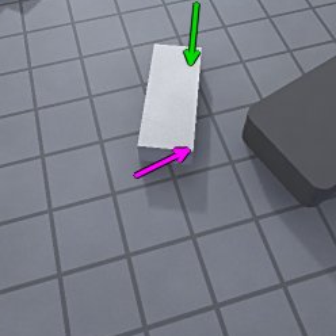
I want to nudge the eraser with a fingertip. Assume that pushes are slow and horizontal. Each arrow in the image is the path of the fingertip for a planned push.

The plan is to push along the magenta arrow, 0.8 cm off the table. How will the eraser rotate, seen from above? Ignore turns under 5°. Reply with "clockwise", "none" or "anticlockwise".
anticlockwise
